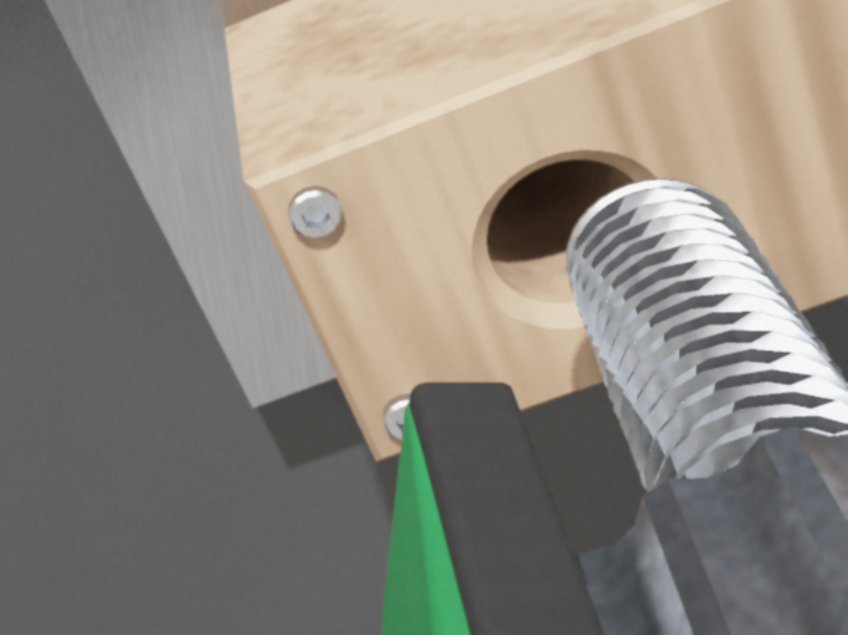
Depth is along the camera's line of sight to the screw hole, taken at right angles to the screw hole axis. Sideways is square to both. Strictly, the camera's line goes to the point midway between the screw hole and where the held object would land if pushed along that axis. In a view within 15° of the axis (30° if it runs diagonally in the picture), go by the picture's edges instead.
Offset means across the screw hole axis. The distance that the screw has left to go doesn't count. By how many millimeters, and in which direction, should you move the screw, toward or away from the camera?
4.8 mm away from the camera
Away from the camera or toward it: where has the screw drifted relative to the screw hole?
Toward it
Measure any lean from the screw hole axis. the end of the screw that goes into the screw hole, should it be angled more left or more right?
left
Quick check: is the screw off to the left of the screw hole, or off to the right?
It's off to the right.
